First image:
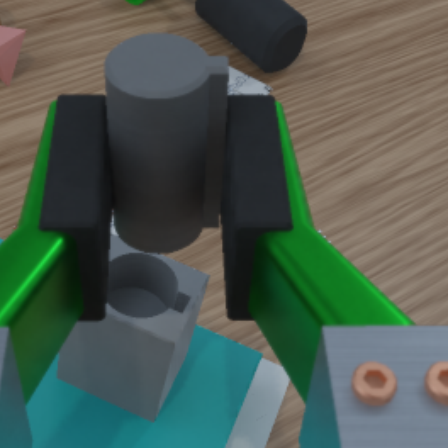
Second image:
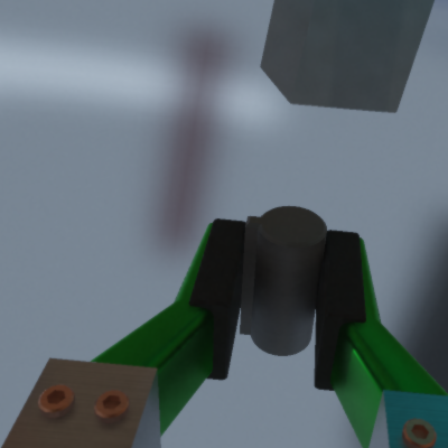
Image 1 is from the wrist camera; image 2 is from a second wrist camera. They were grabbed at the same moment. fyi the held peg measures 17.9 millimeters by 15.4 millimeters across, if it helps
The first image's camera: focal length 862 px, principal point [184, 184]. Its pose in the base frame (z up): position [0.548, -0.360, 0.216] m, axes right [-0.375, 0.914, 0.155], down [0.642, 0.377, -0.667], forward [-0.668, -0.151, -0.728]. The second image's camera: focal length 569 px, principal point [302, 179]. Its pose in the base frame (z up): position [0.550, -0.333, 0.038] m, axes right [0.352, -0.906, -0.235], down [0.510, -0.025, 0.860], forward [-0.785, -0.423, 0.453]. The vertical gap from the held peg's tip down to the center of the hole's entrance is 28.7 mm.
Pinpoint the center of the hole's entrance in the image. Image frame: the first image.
[139, 284]
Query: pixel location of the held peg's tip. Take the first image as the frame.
[159, 222]
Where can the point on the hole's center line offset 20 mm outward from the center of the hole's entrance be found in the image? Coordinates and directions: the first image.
[152, 221]
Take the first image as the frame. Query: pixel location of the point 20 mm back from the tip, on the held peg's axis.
[158, 134]
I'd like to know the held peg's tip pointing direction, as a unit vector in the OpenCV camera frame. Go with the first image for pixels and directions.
[-0.02, 0.71, 0.70]
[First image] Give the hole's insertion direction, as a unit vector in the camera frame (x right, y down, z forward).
[-0.16, 0.67, 0.73]
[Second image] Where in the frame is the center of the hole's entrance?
[326, 91]
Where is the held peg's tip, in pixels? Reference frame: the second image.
[292, 223]
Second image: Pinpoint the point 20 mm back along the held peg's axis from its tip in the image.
[285, 292]
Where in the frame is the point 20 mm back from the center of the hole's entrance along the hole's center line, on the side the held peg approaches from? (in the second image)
[303, 173]
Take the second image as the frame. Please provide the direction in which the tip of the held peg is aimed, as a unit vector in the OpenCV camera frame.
[0.10, -0.86, -0.51]
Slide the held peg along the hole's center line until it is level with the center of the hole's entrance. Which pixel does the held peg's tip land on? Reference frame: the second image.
[325, 103]
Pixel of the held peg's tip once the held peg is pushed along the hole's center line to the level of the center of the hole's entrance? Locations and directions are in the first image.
[139, 316]
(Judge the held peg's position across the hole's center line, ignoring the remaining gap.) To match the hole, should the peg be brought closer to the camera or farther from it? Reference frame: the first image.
Farther
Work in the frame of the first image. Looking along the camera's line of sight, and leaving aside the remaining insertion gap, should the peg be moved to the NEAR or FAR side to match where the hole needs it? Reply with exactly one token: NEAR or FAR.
FAR
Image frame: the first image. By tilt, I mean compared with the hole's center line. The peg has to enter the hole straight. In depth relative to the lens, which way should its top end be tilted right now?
Toward the lens
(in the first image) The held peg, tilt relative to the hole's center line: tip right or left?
right
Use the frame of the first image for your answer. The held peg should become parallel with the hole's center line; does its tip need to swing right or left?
left
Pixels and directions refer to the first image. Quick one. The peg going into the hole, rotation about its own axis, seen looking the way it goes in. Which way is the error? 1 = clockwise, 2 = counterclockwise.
2
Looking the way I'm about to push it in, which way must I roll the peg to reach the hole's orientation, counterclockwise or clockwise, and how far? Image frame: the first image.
Clockwise, 22.9°.
